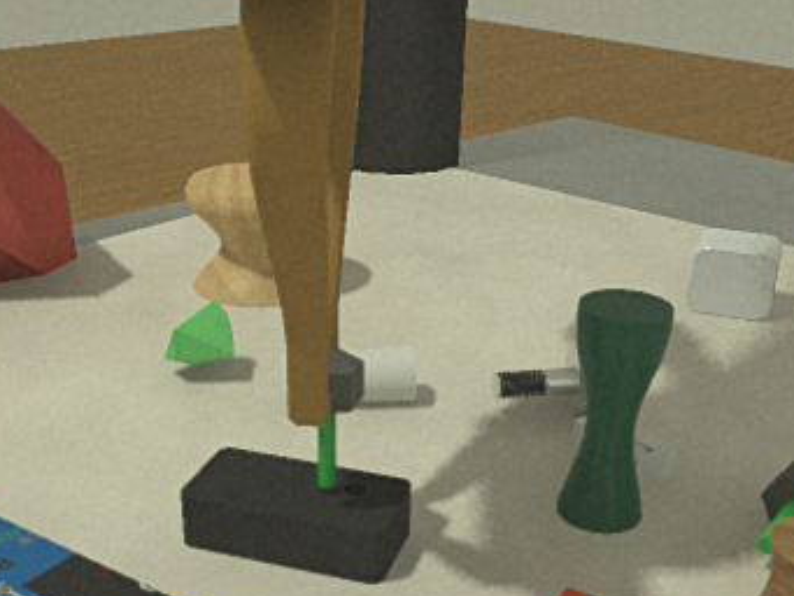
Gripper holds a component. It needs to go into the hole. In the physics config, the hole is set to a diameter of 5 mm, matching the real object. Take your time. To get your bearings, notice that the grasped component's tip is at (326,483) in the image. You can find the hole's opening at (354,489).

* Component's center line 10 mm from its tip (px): (326,444)
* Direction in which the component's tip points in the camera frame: [-0.02, 0.88, 0.47]
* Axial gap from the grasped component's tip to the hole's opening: 0.0024 m
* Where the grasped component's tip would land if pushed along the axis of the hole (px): (326,492)

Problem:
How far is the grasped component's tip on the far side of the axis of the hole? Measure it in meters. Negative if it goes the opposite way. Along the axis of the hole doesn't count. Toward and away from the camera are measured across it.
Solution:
-0.0014
